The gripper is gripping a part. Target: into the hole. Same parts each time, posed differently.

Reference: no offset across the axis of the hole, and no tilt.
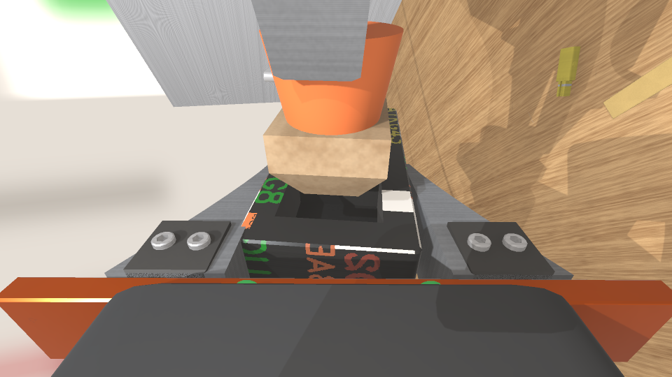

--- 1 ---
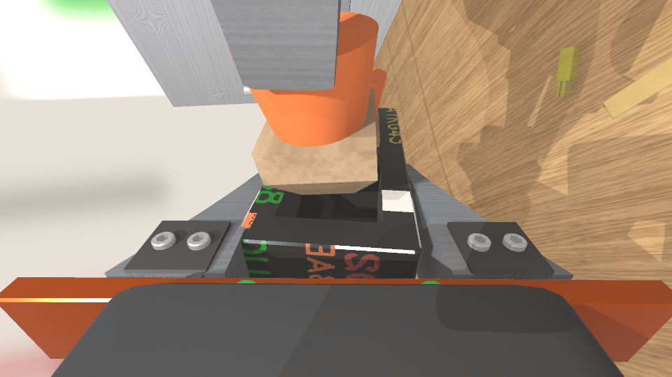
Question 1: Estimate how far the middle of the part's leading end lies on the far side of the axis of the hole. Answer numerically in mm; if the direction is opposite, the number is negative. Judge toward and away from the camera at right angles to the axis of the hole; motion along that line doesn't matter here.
2.1
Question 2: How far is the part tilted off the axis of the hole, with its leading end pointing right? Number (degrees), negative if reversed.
7
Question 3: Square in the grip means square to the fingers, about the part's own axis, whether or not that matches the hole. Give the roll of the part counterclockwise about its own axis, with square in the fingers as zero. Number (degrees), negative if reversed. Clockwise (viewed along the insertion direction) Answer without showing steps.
0
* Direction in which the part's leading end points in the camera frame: [0.12, 0.72, 0.69]

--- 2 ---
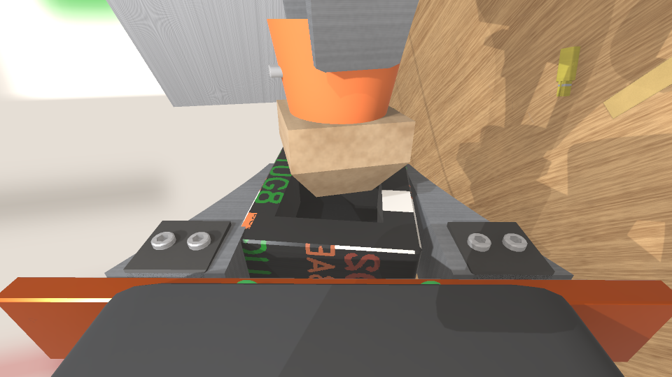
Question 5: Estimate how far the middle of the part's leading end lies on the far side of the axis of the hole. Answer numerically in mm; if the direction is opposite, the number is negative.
-2.9
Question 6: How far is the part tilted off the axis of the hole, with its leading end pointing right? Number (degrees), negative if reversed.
-1
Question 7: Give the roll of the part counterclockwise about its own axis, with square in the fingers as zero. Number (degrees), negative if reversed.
0
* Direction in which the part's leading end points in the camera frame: [-0.01, 0.87, 0.49]

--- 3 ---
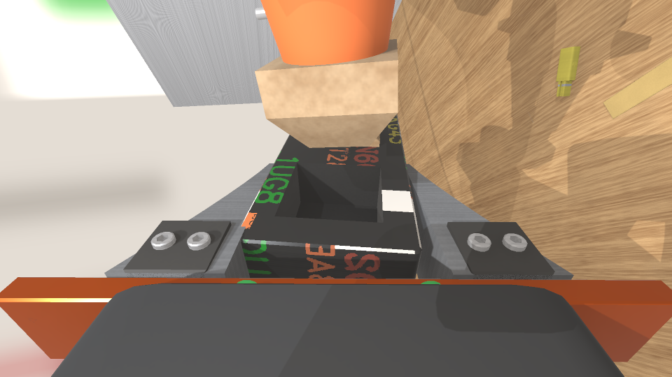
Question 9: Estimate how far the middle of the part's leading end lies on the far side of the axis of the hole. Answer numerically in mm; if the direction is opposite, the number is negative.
0.0
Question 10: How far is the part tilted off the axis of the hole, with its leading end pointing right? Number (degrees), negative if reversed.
6
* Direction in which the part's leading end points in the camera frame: [0.10, 0.83, 0.54]

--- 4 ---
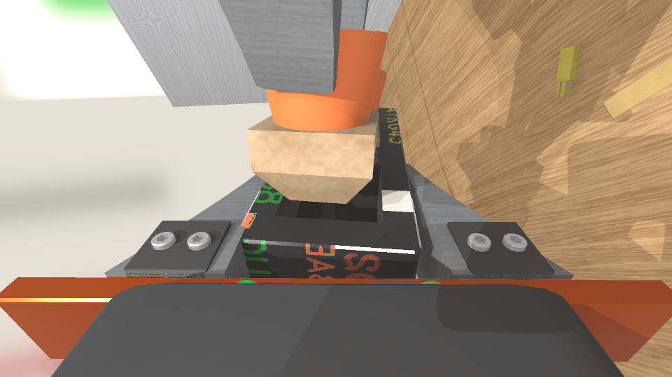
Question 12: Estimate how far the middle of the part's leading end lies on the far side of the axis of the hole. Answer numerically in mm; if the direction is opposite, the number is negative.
-3.7
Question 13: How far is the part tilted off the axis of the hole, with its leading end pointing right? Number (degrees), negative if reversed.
-1
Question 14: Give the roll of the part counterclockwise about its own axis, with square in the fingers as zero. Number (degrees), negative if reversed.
5
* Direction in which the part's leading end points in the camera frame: [-0.01, 0.90, 0.43]

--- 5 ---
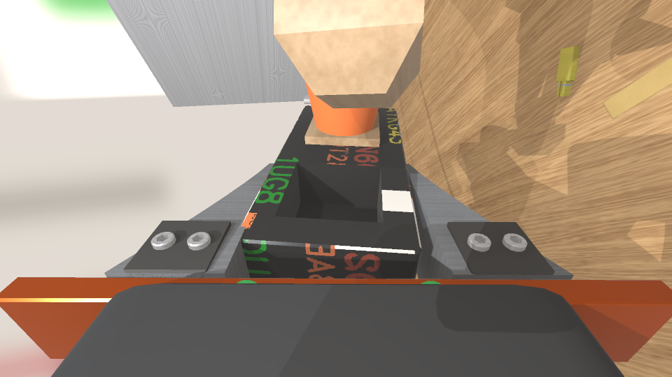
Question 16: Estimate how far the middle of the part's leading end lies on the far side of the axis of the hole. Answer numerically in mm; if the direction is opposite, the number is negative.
-5.0
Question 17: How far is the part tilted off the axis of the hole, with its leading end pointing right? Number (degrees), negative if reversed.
-1
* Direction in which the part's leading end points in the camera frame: [-0.03, 1.00, 0.09]

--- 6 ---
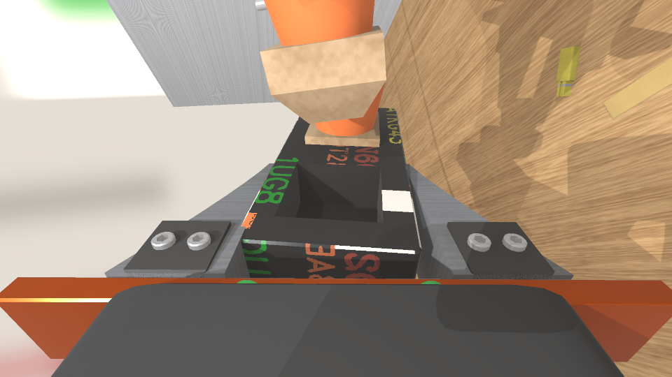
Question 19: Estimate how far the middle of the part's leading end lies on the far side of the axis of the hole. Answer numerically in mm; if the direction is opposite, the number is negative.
12.1
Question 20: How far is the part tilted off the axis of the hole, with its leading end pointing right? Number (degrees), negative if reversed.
8
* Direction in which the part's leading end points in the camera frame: [0.14, 0.85, 0.51]

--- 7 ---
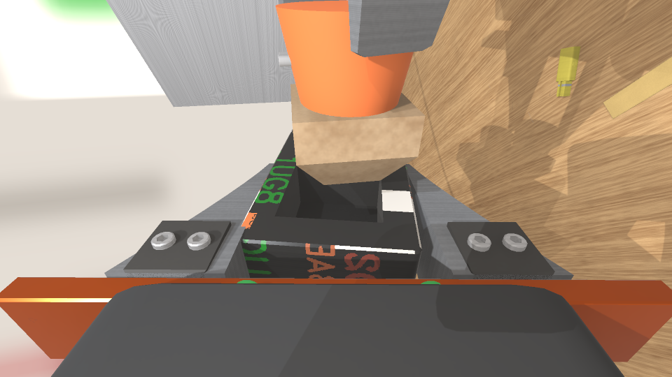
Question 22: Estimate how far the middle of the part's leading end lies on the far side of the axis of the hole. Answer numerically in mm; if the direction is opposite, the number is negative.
-0.5
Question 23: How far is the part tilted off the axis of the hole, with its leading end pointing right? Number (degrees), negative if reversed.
0
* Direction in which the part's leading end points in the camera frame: [0.00, 0.82, 0.58]
